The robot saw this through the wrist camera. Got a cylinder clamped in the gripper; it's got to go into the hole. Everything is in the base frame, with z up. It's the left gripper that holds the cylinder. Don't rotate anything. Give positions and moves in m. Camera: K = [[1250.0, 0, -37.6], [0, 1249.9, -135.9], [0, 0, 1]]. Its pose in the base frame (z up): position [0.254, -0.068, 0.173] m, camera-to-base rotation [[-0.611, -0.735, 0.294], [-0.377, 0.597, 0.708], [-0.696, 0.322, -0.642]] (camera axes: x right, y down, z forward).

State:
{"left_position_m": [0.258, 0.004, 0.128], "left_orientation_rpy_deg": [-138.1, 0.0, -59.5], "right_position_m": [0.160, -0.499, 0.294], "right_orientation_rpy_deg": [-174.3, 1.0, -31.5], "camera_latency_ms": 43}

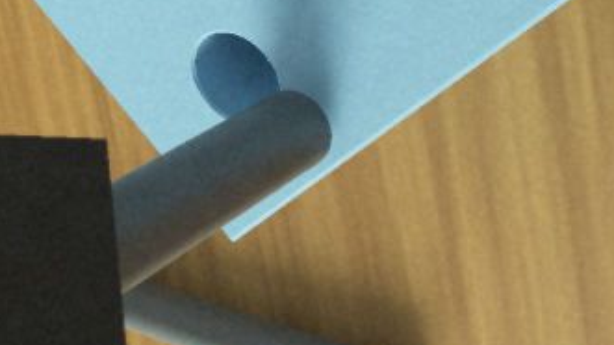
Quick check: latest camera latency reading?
43 ms
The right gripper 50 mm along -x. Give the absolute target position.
[0.110, -0.499, 0.294]
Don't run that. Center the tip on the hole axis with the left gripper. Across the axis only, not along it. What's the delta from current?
[0.006, 0.002, 0.000]
